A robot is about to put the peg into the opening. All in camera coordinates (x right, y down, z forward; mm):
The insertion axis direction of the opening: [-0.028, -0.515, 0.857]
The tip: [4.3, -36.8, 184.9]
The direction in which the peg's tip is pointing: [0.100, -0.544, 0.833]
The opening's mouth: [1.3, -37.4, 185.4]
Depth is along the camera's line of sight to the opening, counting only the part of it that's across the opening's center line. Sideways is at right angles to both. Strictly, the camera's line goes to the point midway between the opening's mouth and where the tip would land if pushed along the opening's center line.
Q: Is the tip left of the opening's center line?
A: no
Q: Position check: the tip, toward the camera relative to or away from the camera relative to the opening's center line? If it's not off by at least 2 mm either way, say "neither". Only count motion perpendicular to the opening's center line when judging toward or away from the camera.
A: neither
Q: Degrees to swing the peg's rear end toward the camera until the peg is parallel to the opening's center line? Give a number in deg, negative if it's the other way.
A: 1
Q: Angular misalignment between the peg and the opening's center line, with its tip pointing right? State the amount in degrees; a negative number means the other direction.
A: 8
